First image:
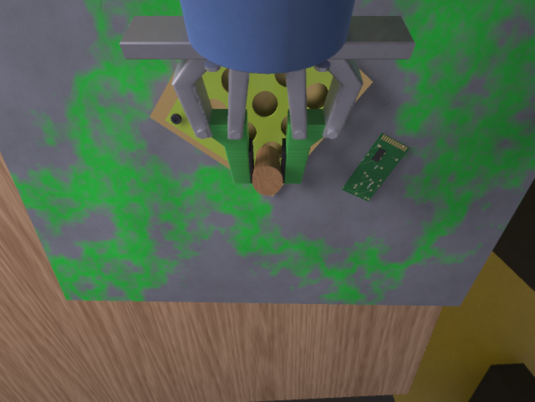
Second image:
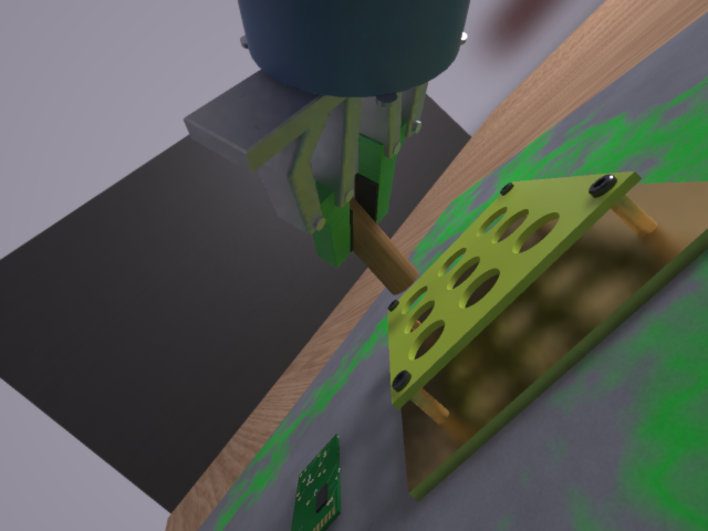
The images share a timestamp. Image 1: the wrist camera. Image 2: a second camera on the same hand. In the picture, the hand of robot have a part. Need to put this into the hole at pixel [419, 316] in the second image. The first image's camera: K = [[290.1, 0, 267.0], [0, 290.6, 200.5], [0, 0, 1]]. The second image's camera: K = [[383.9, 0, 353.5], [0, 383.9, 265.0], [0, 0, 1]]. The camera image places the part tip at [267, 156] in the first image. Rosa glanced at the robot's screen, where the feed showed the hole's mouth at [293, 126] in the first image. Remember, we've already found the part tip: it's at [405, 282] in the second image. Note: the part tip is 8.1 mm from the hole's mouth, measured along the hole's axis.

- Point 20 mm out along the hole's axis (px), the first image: [296, 135]
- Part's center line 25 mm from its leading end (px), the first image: [267, 166]
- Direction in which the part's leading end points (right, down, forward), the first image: [0.00, -0.37, 0.93]
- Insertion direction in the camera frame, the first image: [-0.02, -0.51, 0.86]
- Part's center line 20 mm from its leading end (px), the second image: [376, 250]
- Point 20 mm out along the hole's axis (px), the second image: [381, 282]
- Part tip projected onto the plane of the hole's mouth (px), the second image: [418, 294]
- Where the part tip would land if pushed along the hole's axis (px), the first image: [267, 152]
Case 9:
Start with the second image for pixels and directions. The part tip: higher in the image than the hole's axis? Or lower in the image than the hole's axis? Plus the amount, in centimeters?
0.66 cm higher
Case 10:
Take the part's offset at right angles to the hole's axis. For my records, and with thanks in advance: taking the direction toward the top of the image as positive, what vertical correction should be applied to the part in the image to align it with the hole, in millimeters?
-6.6 mm
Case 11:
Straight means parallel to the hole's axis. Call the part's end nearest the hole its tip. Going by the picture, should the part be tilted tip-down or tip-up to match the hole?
tip-up
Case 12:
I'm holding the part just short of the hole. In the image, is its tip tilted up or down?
Down
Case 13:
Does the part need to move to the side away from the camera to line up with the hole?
No
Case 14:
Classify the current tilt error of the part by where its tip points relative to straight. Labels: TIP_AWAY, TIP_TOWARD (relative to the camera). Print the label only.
TIP_AWAY
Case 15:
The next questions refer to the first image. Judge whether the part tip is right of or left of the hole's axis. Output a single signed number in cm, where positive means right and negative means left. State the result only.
-2.08
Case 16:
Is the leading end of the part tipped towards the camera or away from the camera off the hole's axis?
Away
